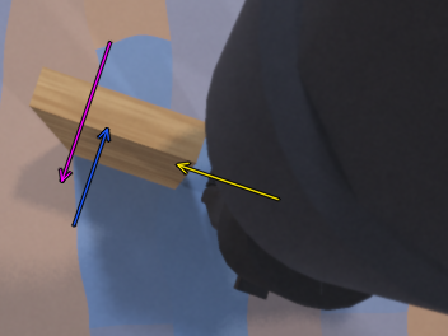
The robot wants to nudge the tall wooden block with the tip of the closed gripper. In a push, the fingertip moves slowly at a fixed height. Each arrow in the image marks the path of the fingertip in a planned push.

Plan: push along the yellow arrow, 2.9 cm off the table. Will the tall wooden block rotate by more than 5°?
No.
